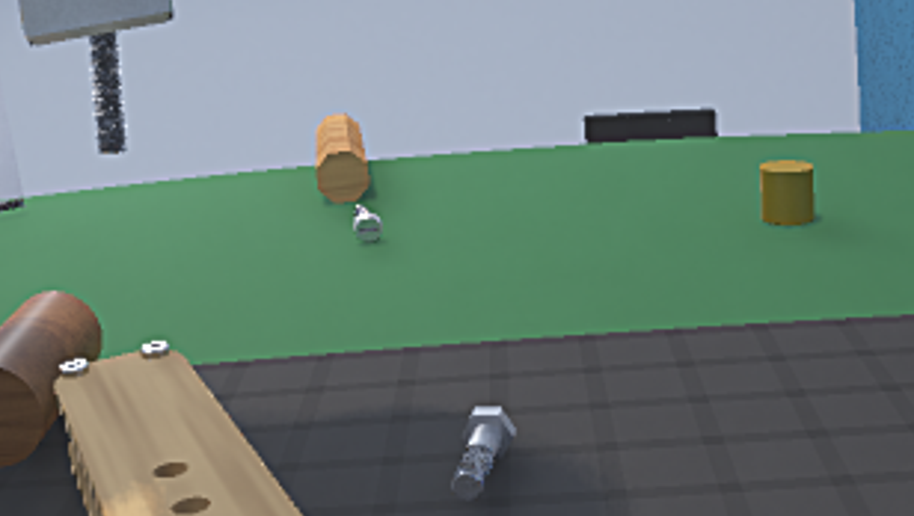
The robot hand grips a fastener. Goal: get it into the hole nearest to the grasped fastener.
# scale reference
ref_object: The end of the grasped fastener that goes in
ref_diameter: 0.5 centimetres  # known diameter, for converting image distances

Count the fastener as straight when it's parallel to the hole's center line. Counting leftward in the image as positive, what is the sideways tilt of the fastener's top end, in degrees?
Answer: -6°
